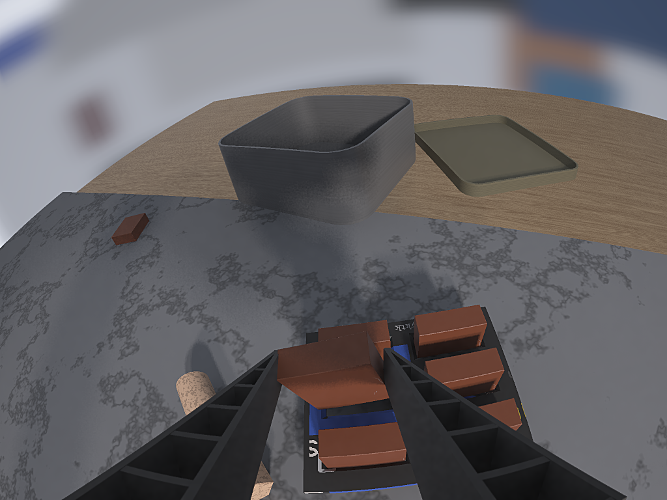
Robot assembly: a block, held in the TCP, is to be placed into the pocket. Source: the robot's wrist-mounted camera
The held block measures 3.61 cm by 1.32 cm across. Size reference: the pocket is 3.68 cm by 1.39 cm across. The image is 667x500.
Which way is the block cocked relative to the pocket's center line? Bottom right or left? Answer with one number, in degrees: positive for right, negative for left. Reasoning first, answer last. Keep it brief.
Bottom at (354, 391)
30 mm back along its center line: (332, 369)
If it were straight, that would be at (345, 360)
The difference has a component of 14.6 px left
At about 2.51 px/mm, that's 14.6 / 2.51 = 5.8 mm
Its rear end leans asin(5.8 / 30) = 11° that way, so its bottom points right
Final answer: +11

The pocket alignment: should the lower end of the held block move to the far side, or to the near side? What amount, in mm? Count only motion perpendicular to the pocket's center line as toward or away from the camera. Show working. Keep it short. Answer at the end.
Bottom at (354, 391), pocket at (360, 399)
Gap along the axis ≈ 12.3 mm
Pushed straight in, it lands at (356, 401)
Its miss has a component of 0.9 px to the near side
Scale that way ≈ 1.76 px/mm
Offset = 0.9 / 1.76 = 0.5 mm
Final answer: 0.5 mm to the far side
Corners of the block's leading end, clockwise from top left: (318, 385), (389, 371), (393, 397), (319, 410)
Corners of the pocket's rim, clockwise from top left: (324, 391), (395, 382), (398, 407), (325, 415)
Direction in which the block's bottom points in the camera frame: [0.33, 0.64, 0.69]
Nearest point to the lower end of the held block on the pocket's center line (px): (358, 389)
